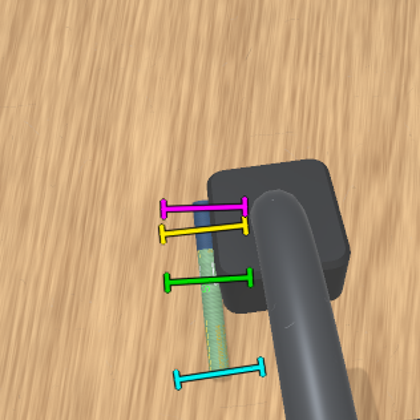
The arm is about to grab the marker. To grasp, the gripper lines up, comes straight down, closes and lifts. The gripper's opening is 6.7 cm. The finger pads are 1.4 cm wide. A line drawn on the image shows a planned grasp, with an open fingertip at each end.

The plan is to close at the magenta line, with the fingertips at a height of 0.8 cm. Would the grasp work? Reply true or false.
true
